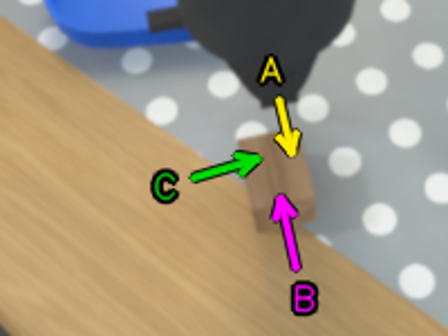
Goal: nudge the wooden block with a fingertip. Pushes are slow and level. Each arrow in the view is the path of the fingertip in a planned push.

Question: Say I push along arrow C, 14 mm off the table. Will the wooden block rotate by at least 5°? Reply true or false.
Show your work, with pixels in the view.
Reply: The push goes from [194, 177] to [256, 159].
In the view, it goes mostly right.
The center of mass is at [277, 180].
The push's line passes above the center of mass.
Pushing right, above the center of mass, turns it clockwise.
Answer: true
